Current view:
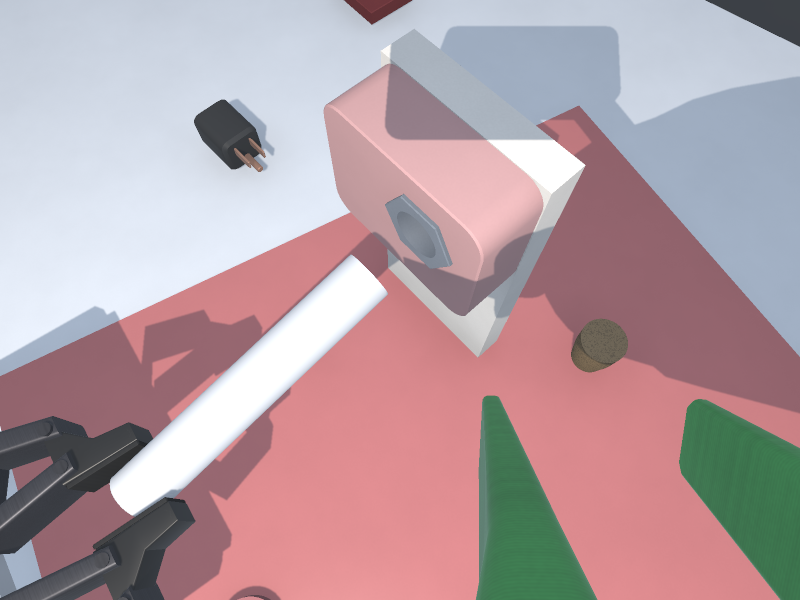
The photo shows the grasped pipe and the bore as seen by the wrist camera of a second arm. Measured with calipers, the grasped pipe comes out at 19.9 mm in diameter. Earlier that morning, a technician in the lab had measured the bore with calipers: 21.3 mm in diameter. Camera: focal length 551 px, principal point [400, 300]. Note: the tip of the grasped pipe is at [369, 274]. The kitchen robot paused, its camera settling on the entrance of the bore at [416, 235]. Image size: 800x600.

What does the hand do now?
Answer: Tilt the grasped pipe's back end 5° up in the image and 10° towards the camera, pivoting on its tip. Move the grasped pipe 1 mm up in the image and 1 mm towards the camera. Then guide it straight in.
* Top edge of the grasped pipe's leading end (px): [350, 254]
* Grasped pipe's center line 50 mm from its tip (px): [267, 370]
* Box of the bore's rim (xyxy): [397, 211, 435, 257]
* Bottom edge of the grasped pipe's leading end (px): [387, 294]
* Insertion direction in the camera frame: [0.74, -0.62, 0.27]
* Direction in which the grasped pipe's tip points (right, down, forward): [0.72, -0.69, 0.09]
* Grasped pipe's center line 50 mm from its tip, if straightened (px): [258, 362]
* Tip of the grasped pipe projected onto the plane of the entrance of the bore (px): [416, 236]
